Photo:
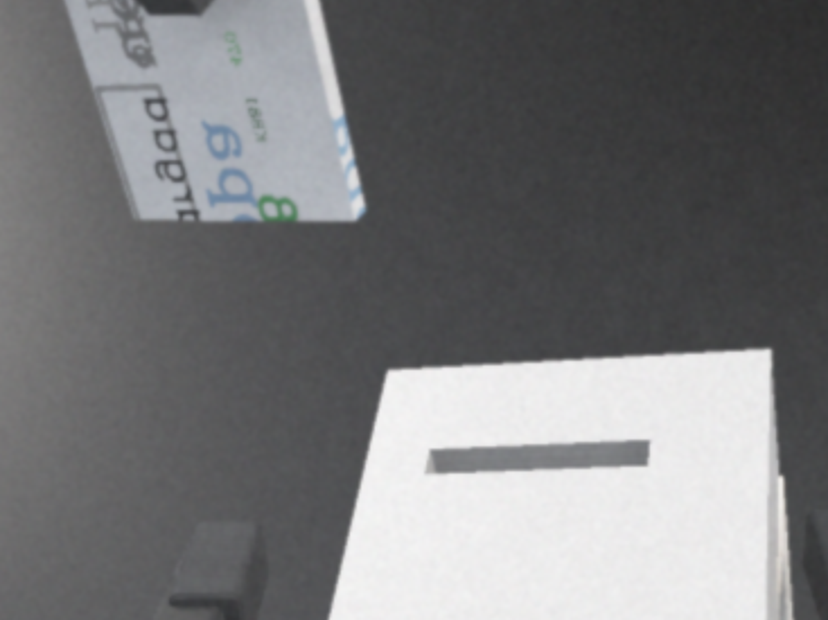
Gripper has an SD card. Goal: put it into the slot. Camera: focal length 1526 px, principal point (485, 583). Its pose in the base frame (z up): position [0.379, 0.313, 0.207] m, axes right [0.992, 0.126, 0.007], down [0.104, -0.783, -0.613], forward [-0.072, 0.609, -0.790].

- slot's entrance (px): (536, 457)
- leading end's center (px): (247, 216)
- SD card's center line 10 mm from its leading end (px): (218, 112)
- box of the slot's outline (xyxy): [423, 439, 650, 474]
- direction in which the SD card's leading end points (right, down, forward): [0.16, 0.80, 0.58]

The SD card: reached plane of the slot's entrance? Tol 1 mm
no
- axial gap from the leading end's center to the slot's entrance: 42.5 mm
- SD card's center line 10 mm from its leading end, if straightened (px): (211, 125)
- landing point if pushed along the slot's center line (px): (362, 515)

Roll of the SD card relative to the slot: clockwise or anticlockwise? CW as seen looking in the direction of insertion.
clockwise

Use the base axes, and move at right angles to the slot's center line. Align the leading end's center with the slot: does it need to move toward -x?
no

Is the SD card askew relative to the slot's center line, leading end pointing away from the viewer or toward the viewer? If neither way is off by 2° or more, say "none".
toward

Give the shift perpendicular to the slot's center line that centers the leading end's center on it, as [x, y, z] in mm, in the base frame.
[19.0, 8.0, 3.9]

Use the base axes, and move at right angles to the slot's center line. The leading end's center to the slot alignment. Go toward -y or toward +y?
+y

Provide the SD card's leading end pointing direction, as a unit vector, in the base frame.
[0.20, -0.25, -0.95]

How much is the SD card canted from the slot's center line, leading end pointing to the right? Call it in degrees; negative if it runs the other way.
-4.6

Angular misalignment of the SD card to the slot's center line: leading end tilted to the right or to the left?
left

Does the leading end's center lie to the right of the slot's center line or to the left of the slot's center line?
left

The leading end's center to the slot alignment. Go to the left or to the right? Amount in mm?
21.0 mm right
